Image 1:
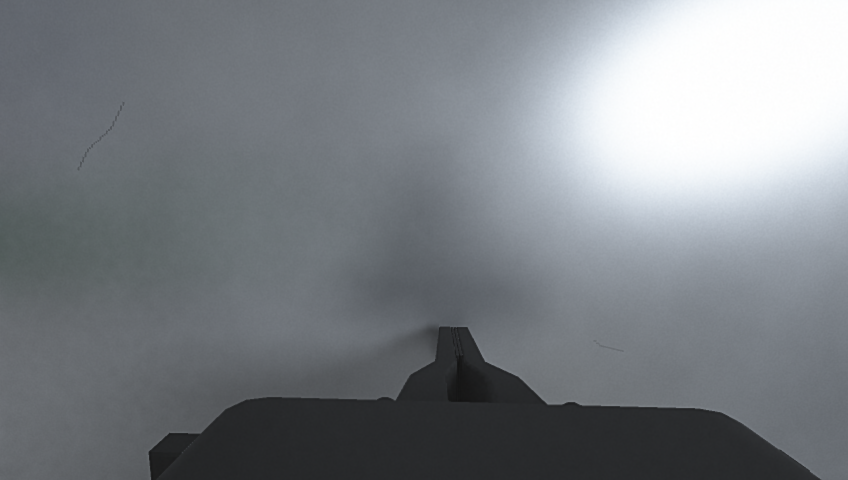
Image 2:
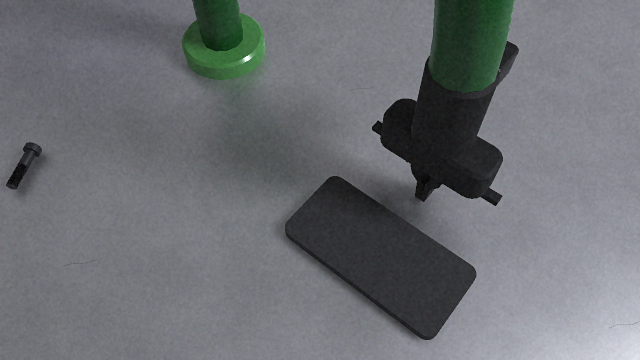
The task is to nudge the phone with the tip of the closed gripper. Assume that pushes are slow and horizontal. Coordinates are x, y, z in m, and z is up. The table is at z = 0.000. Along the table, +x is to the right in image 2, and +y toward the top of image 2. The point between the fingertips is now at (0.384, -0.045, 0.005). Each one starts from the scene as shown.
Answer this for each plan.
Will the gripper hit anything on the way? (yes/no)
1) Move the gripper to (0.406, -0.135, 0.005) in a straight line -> yes
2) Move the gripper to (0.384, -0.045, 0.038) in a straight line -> no
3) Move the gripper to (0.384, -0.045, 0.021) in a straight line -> no
